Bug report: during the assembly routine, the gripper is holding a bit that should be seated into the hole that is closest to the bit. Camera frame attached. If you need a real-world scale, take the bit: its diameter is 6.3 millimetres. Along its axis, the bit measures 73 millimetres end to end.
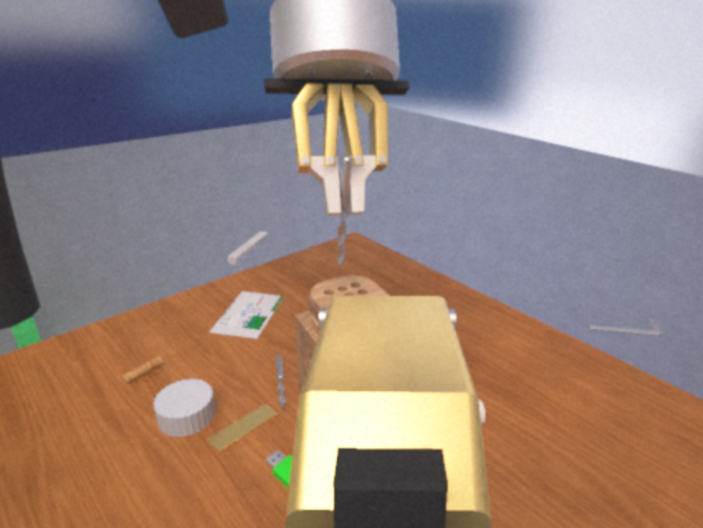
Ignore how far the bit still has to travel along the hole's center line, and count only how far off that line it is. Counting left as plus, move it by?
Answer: -2 mm
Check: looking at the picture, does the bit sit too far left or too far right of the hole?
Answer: Too far left
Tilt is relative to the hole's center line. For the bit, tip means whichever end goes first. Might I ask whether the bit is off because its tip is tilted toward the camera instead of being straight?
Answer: No
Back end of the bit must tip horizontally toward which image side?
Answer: Left
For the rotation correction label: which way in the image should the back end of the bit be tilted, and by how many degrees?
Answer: Left, 3.8°
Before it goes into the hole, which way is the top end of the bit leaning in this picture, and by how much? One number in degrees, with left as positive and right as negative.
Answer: -3.8°
